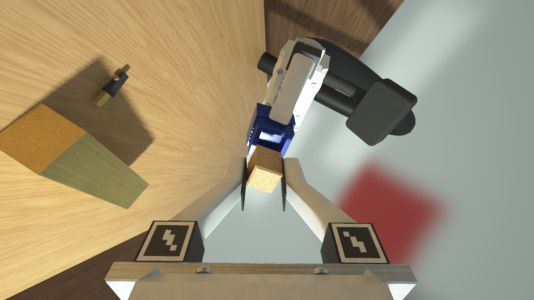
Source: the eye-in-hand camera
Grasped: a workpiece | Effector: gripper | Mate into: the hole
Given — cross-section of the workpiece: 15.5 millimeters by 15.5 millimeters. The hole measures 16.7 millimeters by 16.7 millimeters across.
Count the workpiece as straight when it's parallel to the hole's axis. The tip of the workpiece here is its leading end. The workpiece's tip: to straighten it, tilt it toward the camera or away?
Toward, by 4°.
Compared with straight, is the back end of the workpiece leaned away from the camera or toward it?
Toward the camera
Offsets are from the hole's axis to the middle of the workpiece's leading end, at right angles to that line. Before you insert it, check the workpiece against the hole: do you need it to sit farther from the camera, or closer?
Closer
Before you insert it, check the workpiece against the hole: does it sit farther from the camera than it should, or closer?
Farther
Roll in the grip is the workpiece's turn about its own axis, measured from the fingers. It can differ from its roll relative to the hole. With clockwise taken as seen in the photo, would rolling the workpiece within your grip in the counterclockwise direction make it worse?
No
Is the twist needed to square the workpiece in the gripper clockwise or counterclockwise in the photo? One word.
counterclockwise
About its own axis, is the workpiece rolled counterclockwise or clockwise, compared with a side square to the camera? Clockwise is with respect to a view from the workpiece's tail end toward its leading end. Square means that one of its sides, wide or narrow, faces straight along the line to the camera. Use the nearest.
Clockwise
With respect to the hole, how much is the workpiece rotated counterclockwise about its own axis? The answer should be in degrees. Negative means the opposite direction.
-5
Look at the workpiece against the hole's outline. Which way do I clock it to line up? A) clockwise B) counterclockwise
B
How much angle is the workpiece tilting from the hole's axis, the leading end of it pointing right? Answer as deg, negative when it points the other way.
1
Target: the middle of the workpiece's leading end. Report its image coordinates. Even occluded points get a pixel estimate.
[264, 157]
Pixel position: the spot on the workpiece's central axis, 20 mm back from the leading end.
[263, 180]
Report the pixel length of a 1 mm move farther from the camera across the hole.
1.2
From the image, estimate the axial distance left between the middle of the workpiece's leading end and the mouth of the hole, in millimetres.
10 mm
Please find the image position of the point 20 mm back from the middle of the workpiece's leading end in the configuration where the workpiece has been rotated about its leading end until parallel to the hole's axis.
[264, 182]
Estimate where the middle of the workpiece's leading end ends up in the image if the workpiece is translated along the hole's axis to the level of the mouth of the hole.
[264, 147]
